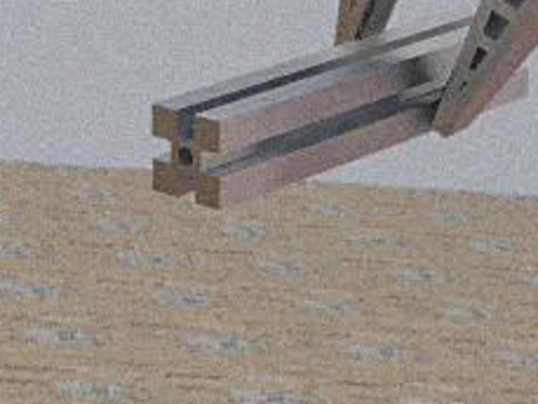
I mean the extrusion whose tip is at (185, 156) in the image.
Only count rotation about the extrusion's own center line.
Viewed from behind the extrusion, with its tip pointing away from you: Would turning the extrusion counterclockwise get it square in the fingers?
Yes
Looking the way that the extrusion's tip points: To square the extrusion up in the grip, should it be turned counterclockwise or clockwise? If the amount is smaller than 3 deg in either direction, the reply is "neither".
Counterclockwise
